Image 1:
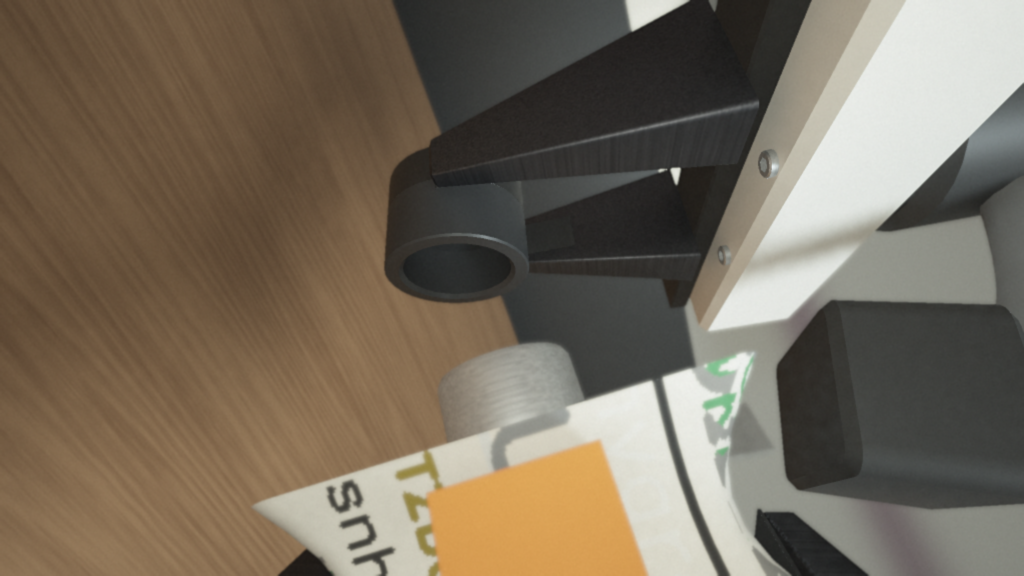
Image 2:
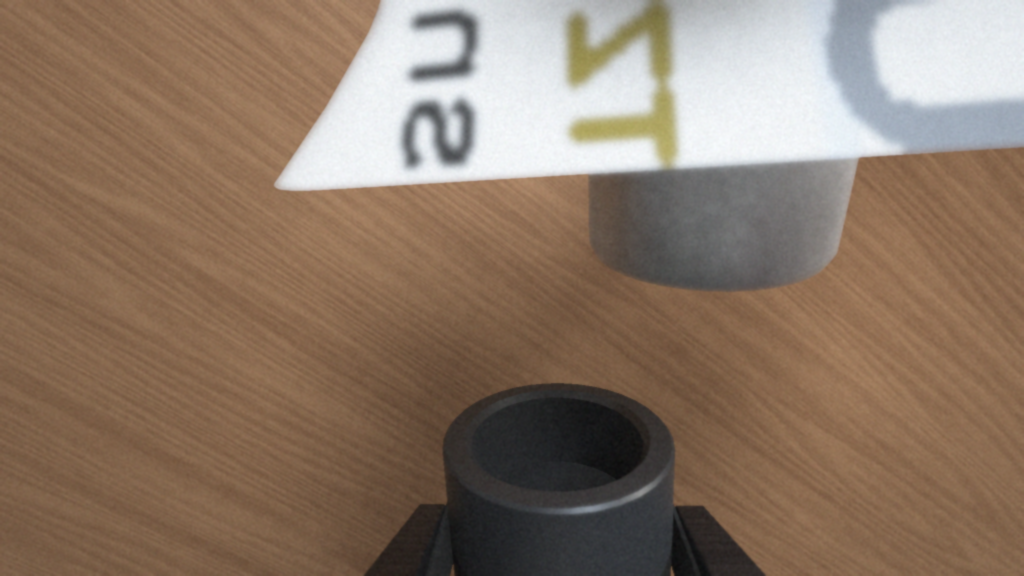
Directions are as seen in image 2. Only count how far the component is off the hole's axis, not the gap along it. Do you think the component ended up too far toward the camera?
Yes

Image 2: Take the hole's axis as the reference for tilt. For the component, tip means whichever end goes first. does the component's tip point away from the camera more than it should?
yes

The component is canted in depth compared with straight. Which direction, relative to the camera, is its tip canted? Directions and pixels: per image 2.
Away from the camera

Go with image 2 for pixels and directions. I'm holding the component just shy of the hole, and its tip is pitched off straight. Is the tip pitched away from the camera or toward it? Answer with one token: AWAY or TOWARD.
AWAY

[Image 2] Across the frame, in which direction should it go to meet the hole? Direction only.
left
